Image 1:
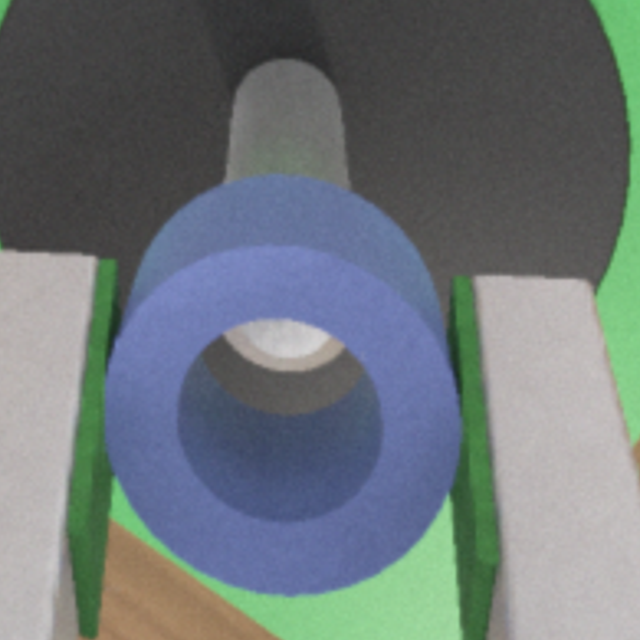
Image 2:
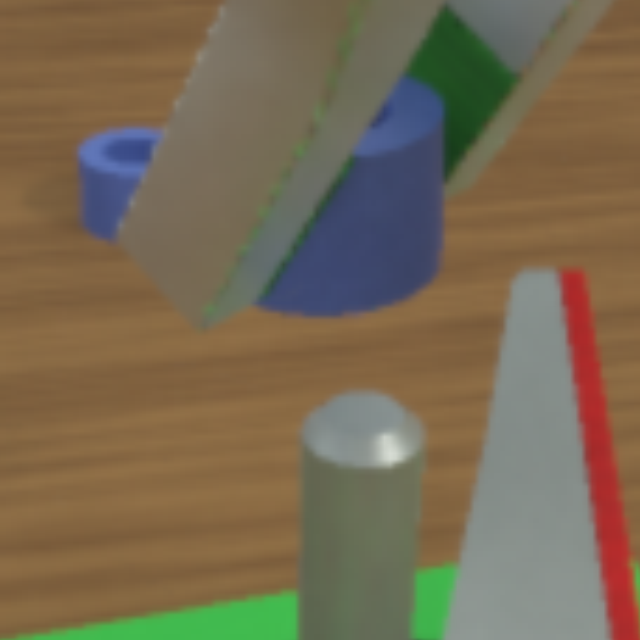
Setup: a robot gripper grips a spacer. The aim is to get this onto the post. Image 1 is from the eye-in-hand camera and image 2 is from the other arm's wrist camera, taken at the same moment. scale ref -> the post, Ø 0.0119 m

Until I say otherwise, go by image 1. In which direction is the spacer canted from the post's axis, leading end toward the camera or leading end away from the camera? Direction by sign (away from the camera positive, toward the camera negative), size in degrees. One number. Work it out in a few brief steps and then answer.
Leading end at (284, 326)
10 mm back along its center line: (281, 384)
If it were straight, that would be at (283, 391)
The difference has a component of 6.1 px toward the camera
At about 15.16 px/mm, that's 6.1 / 15.16 = 0.4 mm
Its tail end leans asin(0.4 / 10) = 2° that way, so its leading end points away from the camera
Answer: 2
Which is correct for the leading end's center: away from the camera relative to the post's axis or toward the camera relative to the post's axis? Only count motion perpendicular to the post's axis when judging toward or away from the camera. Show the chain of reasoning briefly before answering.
Image 1: leading end at (284, 326), post at (287, 309)
Image 2: leading end at (325, 261), post at (363, 414)
Let g be the gap along the axis, d the offset away from image 1's camera, and s the offset to the right in image 1
s ≈ -0.2 mm
In image 1 it looks 1.1 mm out along the axis: 0.38 g + 0.92 d = 1.1
In image 2 it looks 14.1 mm out along the axis: 0.83 g - 0.34 d + 0.44 s = 14.1
Solving: g = 15.0 mm, d = -5.0 mm
Answer: toward
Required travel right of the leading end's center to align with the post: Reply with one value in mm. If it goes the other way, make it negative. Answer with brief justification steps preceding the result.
Leading end at (284, 326), post at (287, 309)
Gap along the axis ≈ 15.0 mm
Pushed straight on, it lands at (284, 247)
Its miss has a component of 2.9 px left
Scale that way ≈ 12.77 px/mm
Offset = 2.9 / 12.77 = 0.2 mm
Answer: 0.2
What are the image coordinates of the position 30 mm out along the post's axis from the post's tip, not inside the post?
(287, 507)
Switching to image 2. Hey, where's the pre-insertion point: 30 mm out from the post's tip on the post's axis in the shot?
(375, 130)
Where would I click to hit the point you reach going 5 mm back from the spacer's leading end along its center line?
(324, 213)
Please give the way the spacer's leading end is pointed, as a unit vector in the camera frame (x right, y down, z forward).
[0.00, 0.89, 0.46]
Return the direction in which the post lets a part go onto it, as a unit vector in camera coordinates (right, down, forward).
[-0.04, 0.88, 0.47]
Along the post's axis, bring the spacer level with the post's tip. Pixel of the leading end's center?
(322, 396)
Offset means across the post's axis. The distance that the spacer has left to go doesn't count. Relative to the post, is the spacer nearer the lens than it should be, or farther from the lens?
Farther
